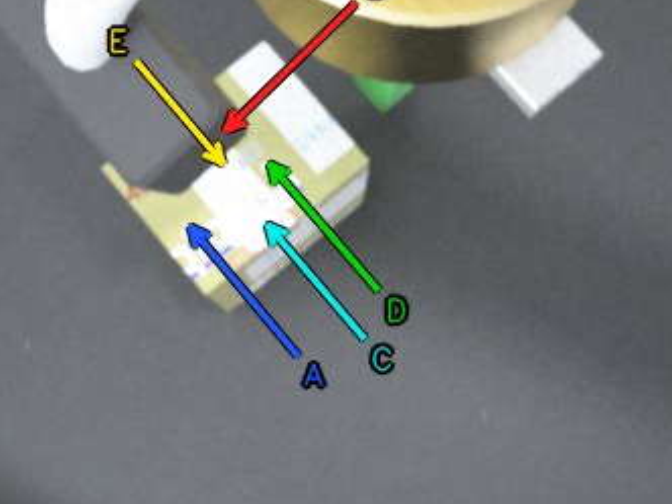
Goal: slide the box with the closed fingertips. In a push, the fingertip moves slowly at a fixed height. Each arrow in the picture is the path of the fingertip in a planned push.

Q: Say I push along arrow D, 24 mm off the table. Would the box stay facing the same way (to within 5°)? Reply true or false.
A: false
